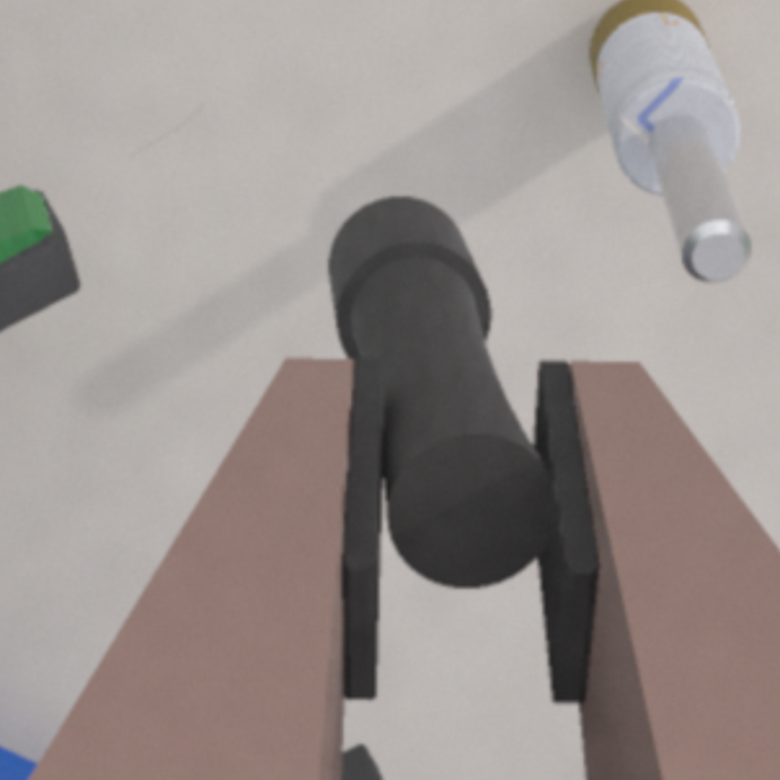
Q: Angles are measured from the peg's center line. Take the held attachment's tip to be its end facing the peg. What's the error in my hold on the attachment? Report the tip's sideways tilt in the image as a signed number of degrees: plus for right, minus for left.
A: -7°

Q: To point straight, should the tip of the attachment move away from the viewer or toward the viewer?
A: toward

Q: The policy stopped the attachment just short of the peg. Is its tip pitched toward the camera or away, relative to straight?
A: Its tip is pitched away from the camera.

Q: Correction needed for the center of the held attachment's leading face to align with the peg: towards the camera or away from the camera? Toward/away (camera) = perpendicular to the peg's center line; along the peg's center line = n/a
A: Away

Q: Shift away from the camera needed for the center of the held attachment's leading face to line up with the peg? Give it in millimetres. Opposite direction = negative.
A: +16.6

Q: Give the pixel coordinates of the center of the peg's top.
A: (718, 256)

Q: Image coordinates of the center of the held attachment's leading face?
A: (398, 264)

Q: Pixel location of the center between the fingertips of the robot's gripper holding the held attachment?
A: (458, 422)

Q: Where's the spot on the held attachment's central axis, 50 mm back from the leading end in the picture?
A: (463, 483)

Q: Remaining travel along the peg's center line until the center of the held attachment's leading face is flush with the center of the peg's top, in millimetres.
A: 21.6 mm

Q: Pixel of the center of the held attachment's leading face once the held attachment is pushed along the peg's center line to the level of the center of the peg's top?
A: (399, 169)

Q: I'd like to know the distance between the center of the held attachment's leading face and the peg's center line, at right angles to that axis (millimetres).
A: 34.5 mm
